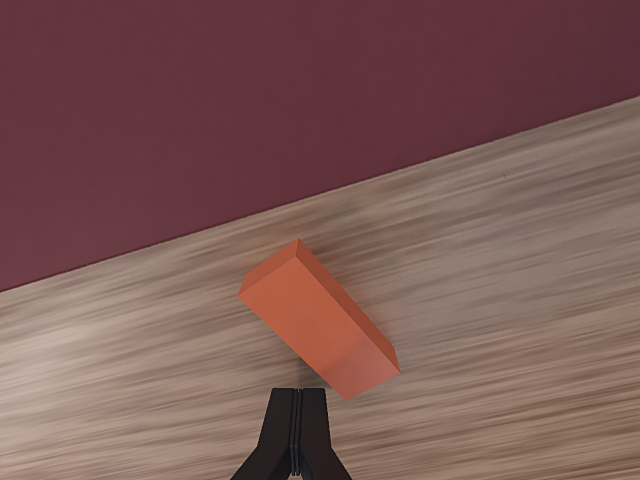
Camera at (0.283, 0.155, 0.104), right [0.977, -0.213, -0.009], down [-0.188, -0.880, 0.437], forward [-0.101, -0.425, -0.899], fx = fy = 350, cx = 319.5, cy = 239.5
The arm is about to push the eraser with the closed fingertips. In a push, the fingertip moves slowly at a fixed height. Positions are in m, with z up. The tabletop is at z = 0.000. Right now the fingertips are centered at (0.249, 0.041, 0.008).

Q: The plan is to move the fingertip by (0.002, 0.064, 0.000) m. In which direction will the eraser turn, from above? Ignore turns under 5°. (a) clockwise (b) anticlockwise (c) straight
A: a

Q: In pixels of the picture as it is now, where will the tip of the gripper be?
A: (257, 263)

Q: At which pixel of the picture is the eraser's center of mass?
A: (323, 324)

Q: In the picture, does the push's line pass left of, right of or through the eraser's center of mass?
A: Left of it
